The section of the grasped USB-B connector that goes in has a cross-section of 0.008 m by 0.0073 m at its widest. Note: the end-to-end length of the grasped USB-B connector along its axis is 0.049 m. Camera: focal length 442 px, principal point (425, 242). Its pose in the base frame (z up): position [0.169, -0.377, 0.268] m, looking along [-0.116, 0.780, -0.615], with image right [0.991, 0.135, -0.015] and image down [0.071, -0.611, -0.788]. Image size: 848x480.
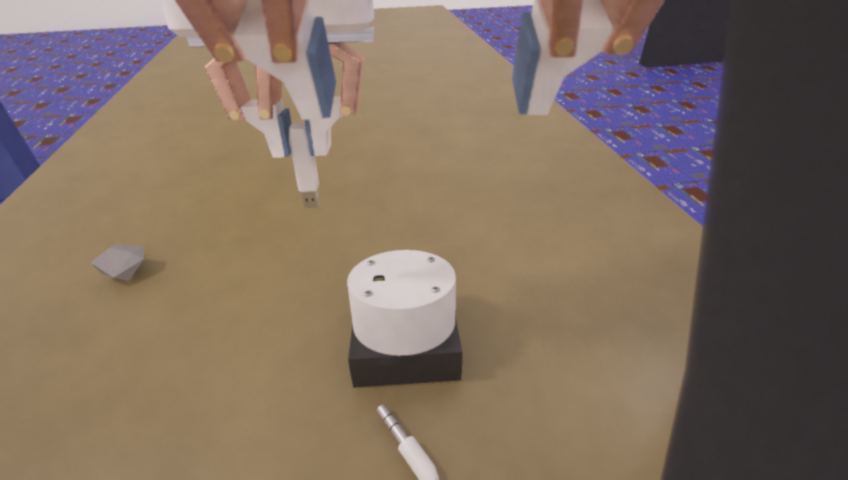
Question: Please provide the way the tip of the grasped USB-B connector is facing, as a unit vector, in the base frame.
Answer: [-0.01, -0.03, -1.00]
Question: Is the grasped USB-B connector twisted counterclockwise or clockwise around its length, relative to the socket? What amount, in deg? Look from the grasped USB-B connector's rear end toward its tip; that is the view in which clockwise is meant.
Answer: Hard to tell from this view: somewhere between 16 degrees clockwise and 18 degrees counterclockwise. I'd look again from closer, or from another side.
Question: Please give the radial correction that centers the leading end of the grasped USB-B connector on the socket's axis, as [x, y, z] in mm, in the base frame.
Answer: [32.8, 15.4, -1.4]
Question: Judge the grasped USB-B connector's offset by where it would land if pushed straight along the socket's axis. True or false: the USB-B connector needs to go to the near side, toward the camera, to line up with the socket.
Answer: False
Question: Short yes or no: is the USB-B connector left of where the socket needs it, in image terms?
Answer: Yes
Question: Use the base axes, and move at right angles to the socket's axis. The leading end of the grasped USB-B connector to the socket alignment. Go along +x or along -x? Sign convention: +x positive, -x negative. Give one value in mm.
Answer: 32.8
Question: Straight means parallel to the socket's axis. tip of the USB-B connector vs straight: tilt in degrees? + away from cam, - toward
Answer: +8°
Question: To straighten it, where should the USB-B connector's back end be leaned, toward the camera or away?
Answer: It should be leaned away from the camera.
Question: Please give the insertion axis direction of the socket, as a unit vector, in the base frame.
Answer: [0.03, -0.17, -0.99]
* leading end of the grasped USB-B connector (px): (312, 205)
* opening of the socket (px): (378, 278)
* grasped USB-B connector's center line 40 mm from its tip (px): (301, 142)
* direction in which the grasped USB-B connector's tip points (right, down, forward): [0.00, 0.81, 0.59]
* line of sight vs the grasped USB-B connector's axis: 60 degrees
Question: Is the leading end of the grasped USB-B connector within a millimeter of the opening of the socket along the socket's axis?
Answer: no
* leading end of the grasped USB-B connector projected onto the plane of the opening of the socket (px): (325, 288)
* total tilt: 8 degrees
